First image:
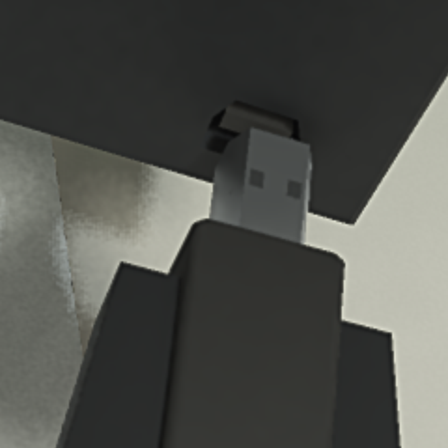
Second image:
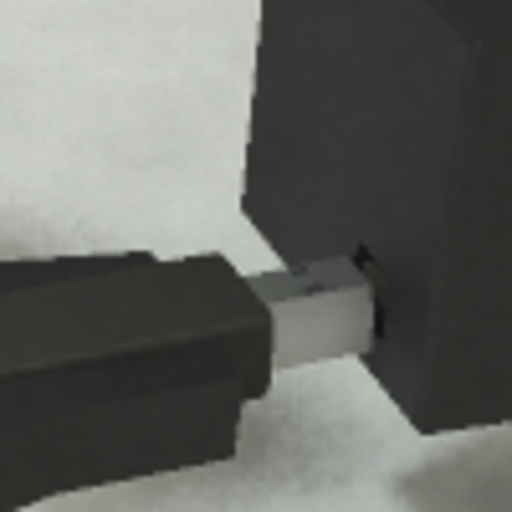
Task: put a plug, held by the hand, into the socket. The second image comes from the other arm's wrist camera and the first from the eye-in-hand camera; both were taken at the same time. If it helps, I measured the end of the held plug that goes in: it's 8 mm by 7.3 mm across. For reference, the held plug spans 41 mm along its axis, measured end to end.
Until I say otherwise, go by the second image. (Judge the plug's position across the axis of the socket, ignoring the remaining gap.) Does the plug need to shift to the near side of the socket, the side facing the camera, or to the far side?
far

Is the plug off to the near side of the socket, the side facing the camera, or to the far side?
near

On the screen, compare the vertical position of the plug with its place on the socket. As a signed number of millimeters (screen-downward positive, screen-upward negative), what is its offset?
+1.0 mm

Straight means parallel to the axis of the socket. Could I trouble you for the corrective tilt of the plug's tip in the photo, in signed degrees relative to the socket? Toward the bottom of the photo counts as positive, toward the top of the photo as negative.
+3°

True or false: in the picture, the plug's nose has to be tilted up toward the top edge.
False

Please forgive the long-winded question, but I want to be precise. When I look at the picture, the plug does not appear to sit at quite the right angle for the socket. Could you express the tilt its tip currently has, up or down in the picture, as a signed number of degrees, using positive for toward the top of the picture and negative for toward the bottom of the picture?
+3°
